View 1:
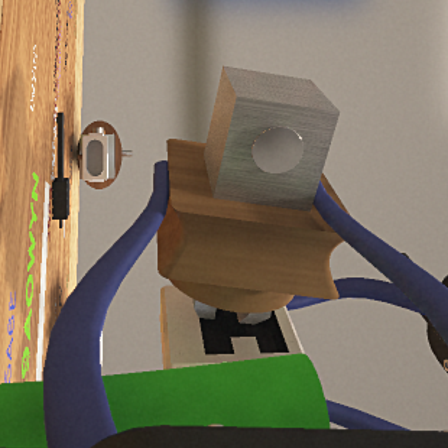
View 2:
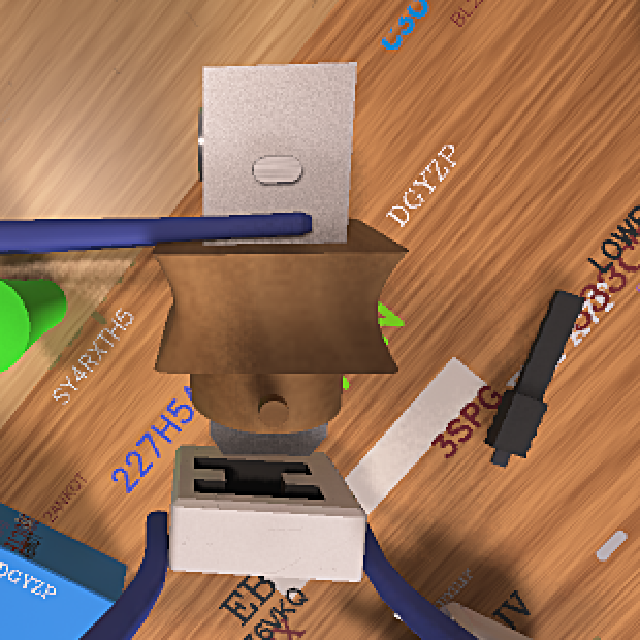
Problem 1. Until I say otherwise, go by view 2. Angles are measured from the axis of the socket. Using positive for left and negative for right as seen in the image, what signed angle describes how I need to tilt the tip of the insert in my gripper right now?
2°
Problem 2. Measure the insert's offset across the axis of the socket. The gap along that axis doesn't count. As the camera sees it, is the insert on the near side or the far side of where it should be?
the far side
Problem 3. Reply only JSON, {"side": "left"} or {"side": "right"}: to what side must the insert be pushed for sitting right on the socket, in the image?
{"side": "left"}
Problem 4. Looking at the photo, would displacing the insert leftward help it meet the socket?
Yes
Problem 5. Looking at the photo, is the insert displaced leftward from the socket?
No
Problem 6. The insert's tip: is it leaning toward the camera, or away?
away
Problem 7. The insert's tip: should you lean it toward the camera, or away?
toward
